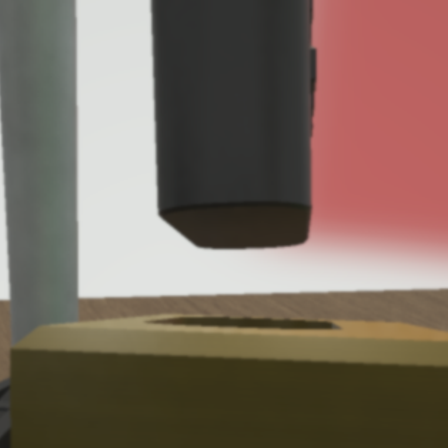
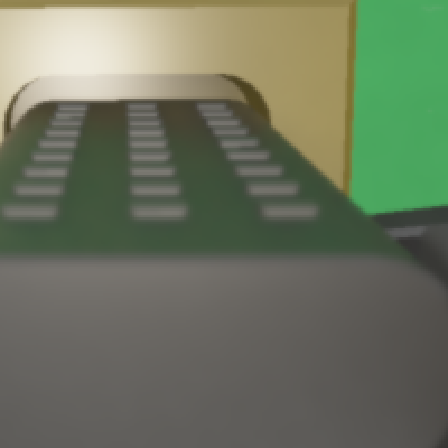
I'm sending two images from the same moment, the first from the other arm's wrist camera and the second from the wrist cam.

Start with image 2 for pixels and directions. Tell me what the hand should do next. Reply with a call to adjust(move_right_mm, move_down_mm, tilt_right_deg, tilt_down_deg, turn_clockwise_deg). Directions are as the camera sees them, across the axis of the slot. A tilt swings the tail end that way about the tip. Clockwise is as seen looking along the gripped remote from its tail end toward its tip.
adjust(0.0, -1.4, 2, -4, 0)

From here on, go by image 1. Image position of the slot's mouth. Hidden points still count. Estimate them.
[250, 321]

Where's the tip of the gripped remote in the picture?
[243, 232]

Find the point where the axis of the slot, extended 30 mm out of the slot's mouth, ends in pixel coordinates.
[259, 93]

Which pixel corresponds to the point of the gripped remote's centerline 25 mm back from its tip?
[239, 40]

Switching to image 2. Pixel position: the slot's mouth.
[137, 137]

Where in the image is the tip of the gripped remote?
[140, 149]

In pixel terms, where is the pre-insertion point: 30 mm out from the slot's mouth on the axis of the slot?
[145, 147]

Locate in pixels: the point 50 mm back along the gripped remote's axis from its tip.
[145, 195]

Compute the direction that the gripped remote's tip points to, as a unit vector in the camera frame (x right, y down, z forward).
[0.04, -0.26, 0.97]

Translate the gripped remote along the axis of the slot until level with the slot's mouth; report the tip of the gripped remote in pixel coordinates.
[137, 145]

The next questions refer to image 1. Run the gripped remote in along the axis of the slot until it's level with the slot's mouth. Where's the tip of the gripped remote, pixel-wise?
[240, 321]
